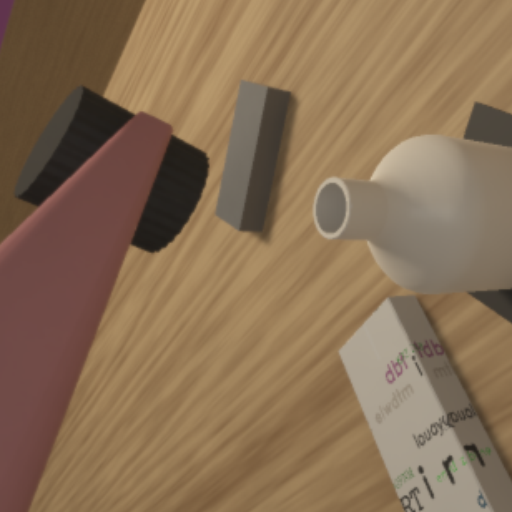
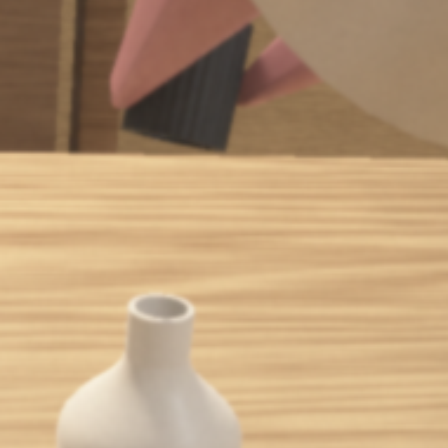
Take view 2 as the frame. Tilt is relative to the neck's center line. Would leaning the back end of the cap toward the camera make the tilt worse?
No

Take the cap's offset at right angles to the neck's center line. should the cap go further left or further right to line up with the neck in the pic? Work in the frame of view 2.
further right

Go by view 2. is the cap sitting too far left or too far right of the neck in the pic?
too far left

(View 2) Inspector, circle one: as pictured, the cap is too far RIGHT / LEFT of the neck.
Left

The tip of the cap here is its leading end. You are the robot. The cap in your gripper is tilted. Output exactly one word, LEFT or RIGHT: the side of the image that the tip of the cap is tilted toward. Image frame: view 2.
LEFT
